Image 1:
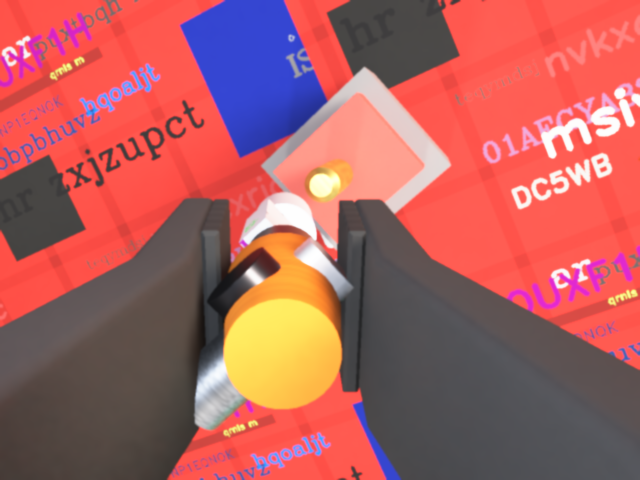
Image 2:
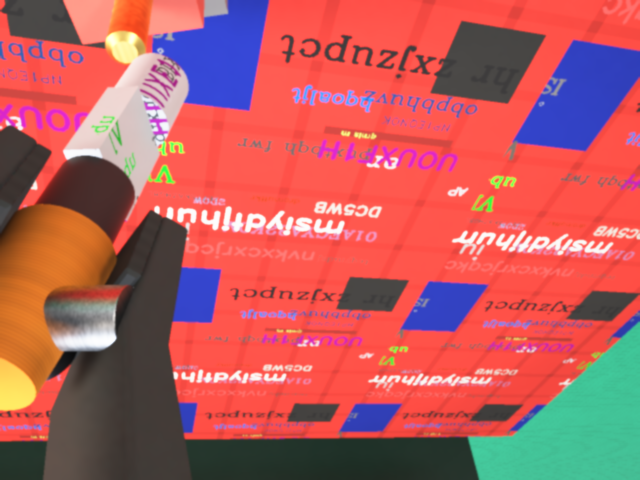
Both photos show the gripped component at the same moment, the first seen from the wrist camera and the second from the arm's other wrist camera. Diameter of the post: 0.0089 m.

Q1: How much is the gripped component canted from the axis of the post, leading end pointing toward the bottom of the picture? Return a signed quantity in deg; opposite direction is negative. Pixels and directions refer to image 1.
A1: -1

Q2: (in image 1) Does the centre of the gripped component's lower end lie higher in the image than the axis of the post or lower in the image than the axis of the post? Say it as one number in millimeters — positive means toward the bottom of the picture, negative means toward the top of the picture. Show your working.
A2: Leading end at (283, 220), post at (321, 185)
Gap along the axis ≈ 14.0 mm
Pushed straight on, it lands at (296, 211)
Its miss has a component of 26.0 px toward the bottom of the picture
Scale that way ≈ 4.04 px/mm
Offset = 26.0 / 4.04 = 6.4 mm
Answer: 6.4

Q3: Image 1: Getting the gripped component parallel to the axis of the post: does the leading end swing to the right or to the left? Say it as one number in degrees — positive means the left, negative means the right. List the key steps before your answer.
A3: Leading end at (283, 220)
50 mm back along its center line: (283, 283)
If it were straight, that would be at (204, 278)
The difference has a component of 75.8 px to the right
At about 6.6 px/mm, that's 75.8 / 6.6 = 11.5 mm
Its rear end leans asin(11.5 / 50) = 13° that way, so its leading end points to the left
Answer: -13

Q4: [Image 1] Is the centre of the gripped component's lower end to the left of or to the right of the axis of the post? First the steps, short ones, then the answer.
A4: Leading end at (283, 220), post at (321, 185)
Gap along the axis ≈ 14.0 mm
Pushed straight on, it lands at (296, 211)
Its miss has a component of 24.3 px to the left
Scale that way ≈ 3.99 px/mm
Offset = 24.3 / 3.99 = 6.1 mm
Answer: Left

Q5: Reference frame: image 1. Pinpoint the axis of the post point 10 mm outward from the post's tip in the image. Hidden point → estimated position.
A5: (313, 190)

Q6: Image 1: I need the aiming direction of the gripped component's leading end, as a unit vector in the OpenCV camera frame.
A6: [-0.06, -0.21, 0.98]

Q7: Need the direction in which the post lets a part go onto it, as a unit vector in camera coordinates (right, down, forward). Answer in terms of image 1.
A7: [0.17, -0.20, 0.96]

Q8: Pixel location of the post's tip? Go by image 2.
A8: (125, 52)

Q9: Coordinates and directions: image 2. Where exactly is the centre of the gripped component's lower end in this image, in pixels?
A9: (158, 81)

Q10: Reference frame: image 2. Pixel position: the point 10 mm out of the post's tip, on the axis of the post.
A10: (120, 78)

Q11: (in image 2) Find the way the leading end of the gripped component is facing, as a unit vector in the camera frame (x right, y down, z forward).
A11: [0.07, -0.66, 0.75]

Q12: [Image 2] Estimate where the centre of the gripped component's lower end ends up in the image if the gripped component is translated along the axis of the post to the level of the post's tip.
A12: (162, 44)

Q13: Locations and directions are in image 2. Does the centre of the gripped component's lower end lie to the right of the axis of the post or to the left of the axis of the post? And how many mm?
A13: Right, 7.8 mm

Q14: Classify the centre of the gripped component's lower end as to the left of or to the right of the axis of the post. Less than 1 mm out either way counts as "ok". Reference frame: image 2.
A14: Right
